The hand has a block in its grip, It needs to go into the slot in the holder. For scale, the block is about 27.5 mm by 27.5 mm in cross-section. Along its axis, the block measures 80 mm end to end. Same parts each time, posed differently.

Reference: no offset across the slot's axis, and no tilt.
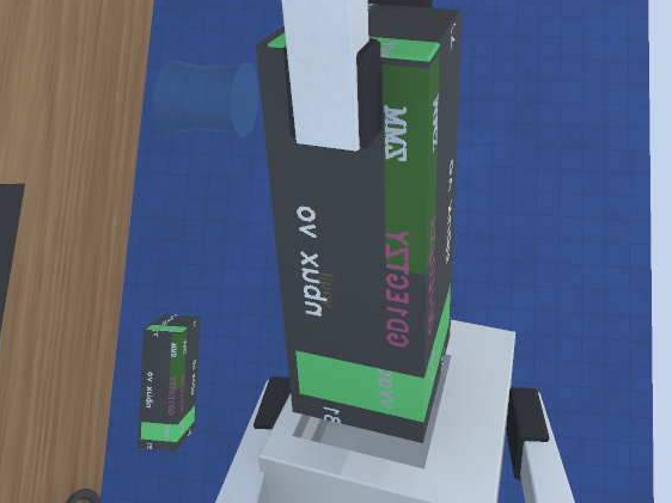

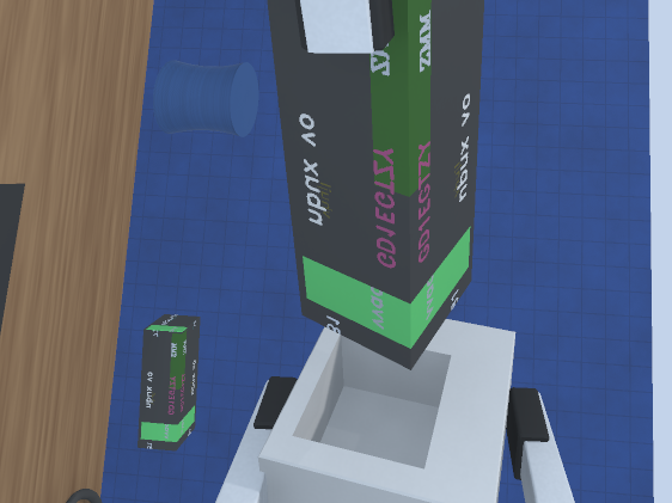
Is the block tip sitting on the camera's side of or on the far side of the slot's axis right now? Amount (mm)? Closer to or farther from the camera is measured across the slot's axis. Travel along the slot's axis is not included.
Far side, 8 mm
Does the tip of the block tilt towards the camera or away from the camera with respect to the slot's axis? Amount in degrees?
Away, 2.2°
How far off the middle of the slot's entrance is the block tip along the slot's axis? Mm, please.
20 mm

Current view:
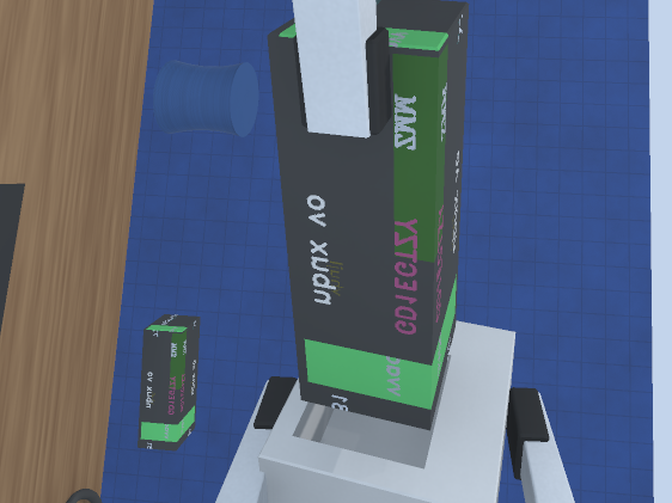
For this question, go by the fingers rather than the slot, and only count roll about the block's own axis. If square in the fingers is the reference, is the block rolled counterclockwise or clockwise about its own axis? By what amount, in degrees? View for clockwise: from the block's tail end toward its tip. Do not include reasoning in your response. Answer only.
0.0°
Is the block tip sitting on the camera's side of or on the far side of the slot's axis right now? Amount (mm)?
Far side, 2 mm
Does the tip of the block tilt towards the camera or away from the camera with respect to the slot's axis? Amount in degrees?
0.0°
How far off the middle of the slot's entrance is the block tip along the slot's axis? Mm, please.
7 mm

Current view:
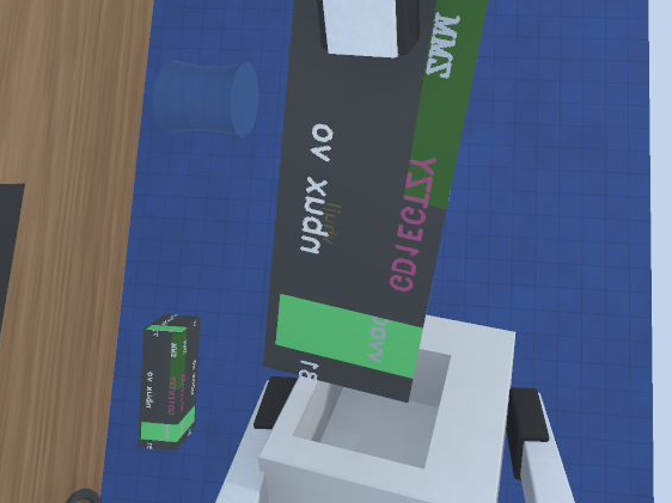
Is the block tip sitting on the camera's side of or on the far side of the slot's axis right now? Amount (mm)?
Camera's side, 4 mm
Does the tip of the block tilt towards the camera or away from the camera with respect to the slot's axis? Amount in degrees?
Towards, 1.2°
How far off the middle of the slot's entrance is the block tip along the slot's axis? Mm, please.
22 mm

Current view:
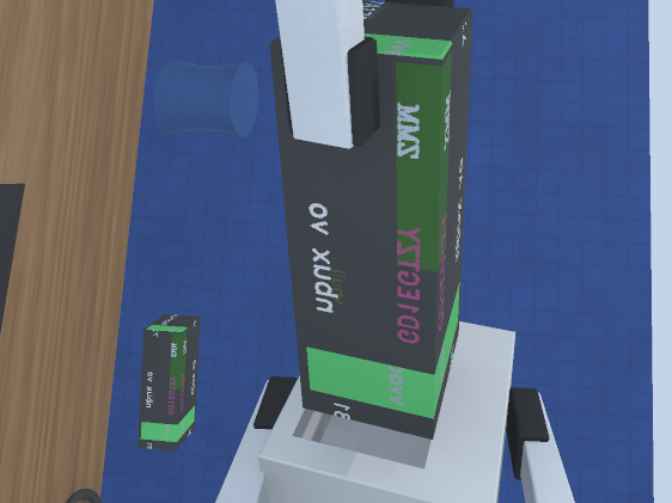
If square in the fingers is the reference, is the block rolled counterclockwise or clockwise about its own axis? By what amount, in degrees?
Counterclockwise, 7.1°
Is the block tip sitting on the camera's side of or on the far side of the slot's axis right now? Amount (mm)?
Far side, 1 mm
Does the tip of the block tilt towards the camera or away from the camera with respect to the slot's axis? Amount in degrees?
0.0°
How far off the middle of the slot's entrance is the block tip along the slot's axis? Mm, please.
6 mm
